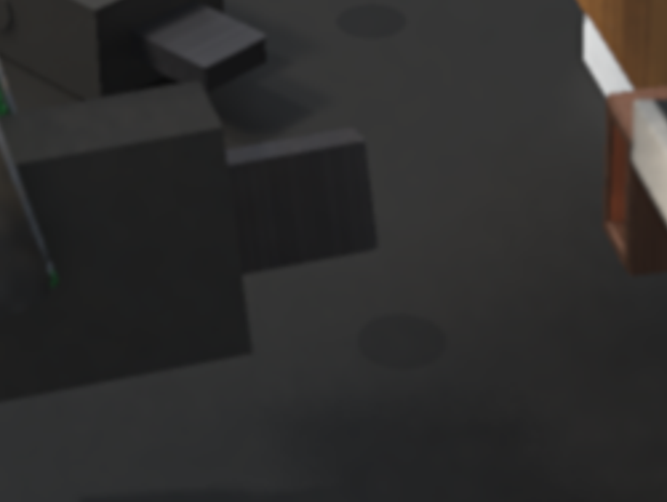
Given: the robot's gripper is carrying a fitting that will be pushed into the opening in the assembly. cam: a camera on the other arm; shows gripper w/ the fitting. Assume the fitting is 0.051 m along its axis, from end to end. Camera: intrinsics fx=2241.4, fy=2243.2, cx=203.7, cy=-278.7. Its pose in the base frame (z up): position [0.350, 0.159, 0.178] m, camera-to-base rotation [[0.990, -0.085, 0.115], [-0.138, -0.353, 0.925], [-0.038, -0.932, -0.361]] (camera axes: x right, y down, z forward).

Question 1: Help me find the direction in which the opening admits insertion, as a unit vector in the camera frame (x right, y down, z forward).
[0.99, -0.09, 0.11]
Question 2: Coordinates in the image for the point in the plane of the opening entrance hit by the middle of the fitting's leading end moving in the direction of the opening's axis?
(614, 160)
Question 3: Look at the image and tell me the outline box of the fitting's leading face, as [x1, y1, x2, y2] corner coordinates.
[356, 129, 378, 246]
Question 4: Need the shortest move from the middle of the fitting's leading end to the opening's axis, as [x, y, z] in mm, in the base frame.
[0.0, -0.7, -2.0]
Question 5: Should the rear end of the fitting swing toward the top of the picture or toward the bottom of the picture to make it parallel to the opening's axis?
up
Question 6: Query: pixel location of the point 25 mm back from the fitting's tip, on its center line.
(83, 240)
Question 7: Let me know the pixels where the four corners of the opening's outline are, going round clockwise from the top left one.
(610, 120), (625, 145), (621, 248), (607, 222)
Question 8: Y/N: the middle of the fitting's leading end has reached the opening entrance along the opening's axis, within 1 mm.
no
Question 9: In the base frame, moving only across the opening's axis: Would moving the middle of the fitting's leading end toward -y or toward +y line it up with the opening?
-y
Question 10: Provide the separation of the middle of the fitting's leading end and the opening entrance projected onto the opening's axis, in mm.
22 mm
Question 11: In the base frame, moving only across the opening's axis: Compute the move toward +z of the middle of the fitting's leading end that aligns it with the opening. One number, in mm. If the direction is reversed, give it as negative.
-2
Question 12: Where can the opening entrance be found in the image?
(616, 184)
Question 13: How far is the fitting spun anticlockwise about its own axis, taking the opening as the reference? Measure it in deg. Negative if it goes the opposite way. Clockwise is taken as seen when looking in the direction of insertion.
12
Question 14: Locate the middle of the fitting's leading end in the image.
(367, 187)
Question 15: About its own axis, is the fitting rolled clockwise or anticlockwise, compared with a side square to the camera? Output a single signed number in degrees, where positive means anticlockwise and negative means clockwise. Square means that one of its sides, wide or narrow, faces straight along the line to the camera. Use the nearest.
-22
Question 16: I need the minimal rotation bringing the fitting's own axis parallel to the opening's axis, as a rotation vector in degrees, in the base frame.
[0, 3, -2]
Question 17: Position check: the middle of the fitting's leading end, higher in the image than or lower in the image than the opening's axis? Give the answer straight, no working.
higher
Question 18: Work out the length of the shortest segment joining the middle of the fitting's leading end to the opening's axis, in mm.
2 mm
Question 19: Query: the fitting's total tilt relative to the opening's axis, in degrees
4 degrees
